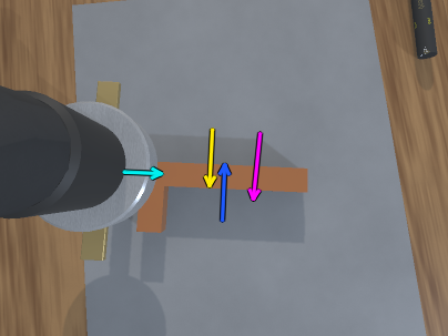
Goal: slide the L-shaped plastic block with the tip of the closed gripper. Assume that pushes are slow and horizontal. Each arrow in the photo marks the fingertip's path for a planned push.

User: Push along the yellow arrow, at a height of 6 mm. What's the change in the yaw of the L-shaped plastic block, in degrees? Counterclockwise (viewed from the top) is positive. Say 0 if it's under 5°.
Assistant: 0
